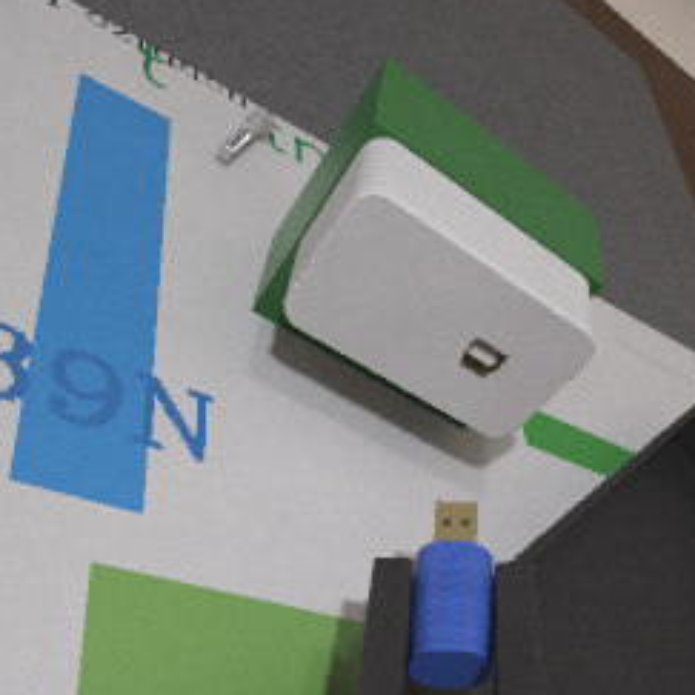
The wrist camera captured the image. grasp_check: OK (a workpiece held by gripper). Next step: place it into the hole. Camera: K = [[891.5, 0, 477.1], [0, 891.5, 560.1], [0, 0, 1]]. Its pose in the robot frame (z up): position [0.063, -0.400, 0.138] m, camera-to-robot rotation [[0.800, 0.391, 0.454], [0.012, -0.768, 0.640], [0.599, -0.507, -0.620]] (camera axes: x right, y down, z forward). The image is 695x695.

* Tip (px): [456, 513]
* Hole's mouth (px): [482, 359]
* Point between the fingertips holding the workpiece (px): [453, 576]
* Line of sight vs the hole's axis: 37°
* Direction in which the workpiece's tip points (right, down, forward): [0.01, -0.77, 0.64]
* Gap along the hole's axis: 0.0454 m
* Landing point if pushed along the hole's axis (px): [461, 367]
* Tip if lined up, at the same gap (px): [479, 505]

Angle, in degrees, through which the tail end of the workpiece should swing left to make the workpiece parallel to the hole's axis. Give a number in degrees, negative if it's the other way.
0

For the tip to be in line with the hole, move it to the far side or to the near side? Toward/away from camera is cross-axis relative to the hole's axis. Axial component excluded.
Near side

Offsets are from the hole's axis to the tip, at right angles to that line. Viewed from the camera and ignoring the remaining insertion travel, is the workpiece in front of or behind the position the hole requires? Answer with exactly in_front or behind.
behind

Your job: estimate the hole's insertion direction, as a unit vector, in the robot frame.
[0.00, 1.00, 0.00]

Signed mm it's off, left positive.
4.6 mm

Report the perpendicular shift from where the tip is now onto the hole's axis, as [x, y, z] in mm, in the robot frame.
[2.3, 0.0, 4.7]

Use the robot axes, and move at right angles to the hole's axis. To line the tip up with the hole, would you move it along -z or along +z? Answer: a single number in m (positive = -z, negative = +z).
-0.0047

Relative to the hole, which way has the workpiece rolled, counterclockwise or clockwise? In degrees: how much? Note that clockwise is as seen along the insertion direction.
Counterclockwise, 34°

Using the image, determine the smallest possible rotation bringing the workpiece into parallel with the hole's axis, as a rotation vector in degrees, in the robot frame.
[0, 0, 0]
